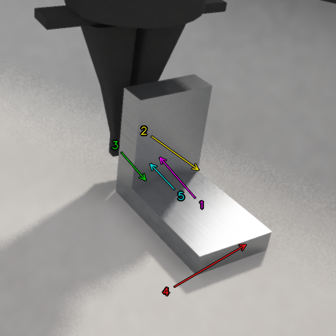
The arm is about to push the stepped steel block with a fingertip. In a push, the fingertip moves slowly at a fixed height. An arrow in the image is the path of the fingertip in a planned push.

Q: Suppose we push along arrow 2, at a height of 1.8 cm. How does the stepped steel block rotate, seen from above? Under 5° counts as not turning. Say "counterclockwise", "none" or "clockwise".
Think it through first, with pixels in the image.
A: The push goes from [151, 136] to [198, 169].
In the image, it goes mostly right.
The center of mass is at [176, 172]. Projected to the push's height, it's at [174, 181].
The push's line passes above the center of mass.
Pushing right, above the center of mass, turns it clockwise.
Answer: clockwise
